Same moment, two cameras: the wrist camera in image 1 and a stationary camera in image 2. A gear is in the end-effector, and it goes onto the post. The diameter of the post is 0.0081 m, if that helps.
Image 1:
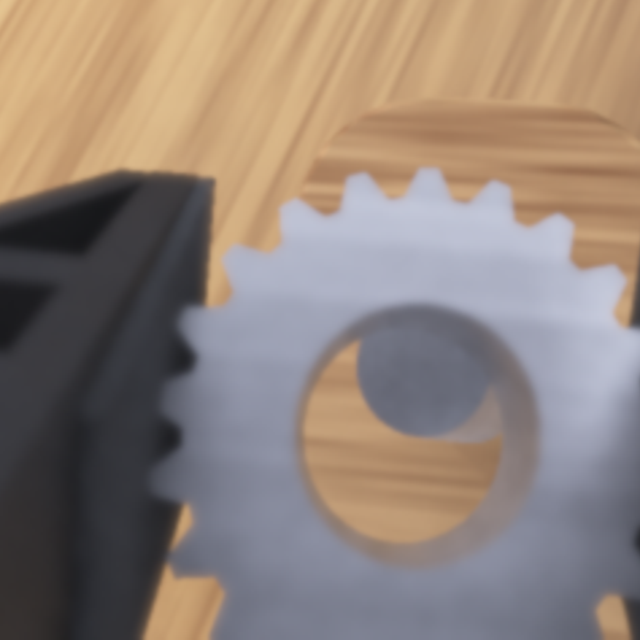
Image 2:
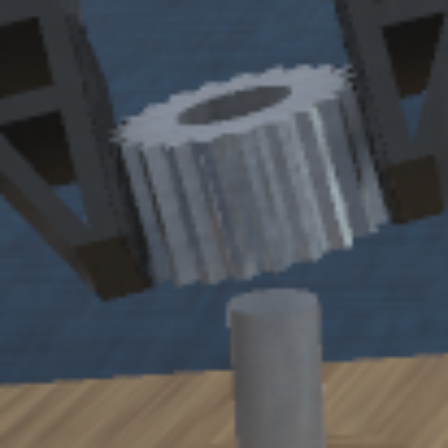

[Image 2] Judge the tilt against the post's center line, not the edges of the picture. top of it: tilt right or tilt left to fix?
right

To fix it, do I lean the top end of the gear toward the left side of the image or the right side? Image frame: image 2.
Right side

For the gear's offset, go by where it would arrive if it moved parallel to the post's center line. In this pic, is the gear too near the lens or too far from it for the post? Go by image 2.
Too far

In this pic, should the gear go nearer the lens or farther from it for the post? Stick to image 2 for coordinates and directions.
Nearer
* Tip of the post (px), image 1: (423, 364)
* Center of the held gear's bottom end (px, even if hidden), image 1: (403, 432)
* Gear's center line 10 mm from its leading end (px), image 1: (414, 430)
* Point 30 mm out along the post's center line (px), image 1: (310, 299)
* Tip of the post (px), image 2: (273, 301)
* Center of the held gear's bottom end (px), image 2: (269, 238)
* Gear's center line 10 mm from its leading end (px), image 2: (242, 136)
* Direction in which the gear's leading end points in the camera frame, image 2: [0.23, 0.94, 0.24]
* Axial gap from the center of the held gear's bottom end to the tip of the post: 4.9 mm
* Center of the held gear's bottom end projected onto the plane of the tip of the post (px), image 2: (272, 289)
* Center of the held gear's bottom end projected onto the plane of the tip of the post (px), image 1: (416, 433)
